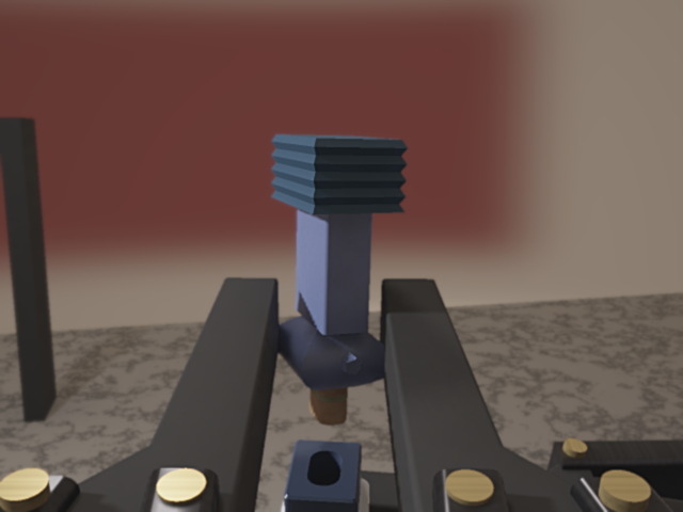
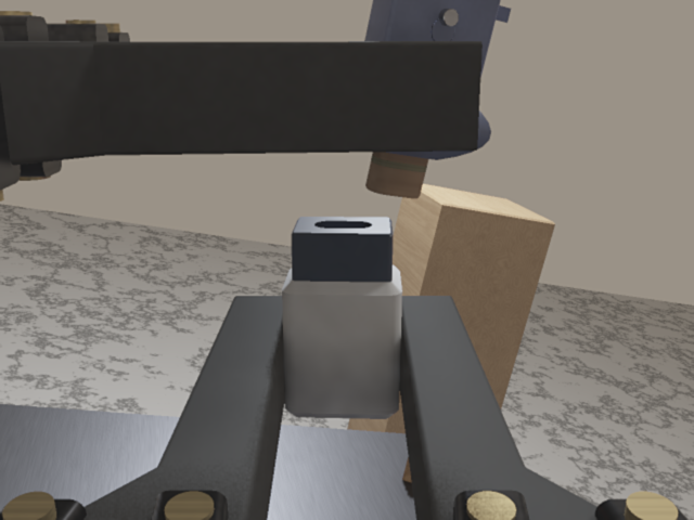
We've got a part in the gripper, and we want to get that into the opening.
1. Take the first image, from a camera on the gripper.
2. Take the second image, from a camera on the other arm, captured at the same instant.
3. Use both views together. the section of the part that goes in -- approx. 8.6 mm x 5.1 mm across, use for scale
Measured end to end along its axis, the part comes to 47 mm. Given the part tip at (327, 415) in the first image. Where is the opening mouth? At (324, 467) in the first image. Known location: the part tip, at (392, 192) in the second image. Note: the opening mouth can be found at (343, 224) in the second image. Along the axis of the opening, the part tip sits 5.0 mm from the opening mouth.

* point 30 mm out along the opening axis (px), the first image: (325, 301)
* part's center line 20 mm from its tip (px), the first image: (330, 301)
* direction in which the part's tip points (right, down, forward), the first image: [-0.03, 0.98, 0.18]
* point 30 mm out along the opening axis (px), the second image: (343, 18)
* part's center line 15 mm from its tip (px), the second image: (415, 93)
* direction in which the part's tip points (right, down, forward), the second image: [-0.20, 0.94, 0.28]
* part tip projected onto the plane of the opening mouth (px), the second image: (391, 224)
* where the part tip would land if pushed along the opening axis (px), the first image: (327, 440)
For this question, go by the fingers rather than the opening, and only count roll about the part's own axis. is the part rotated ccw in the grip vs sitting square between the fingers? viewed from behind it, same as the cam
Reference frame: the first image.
yes
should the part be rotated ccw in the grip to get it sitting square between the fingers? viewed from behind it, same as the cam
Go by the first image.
no
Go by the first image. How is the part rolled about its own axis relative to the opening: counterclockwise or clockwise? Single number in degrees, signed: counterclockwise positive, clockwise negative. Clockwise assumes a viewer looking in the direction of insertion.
23
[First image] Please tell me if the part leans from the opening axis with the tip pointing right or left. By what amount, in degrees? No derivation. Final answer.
1 degree left
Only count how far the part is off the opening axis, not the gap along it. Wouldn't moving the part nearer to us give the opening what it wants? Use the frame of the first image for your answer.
Yes
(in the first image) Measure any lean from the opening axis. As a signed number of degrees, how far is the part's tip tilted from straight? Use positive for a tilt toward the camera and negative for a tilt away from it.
+12°
